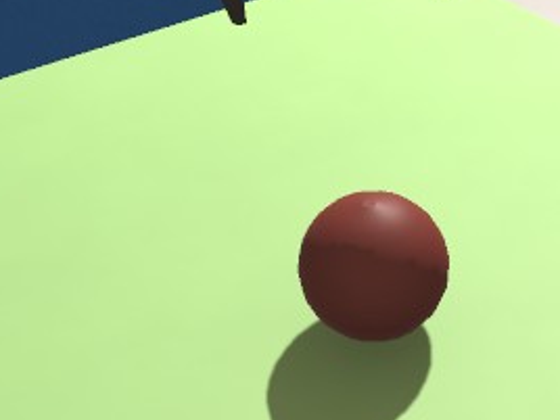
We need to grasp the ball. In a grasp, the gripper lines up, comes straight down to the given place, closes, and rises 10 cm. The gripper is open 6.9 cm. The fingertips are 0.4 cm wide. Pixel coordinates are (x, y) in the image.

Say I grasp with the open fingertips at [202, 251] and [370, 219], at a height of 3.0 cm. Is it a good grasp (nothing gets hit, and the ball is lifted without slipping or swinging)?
No
